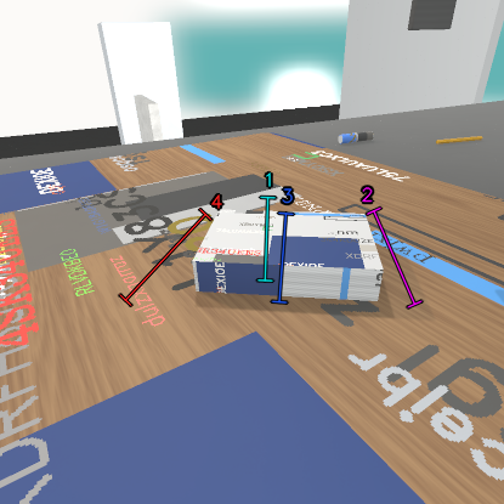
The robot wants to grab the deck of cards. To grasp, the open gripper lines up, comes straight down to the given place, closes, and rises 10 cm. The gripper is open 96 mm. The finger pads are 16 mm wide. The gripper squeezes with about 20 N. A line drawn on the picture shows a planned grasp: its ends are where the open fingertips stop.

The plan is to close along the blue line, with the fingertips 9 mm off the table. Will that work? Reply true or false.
true
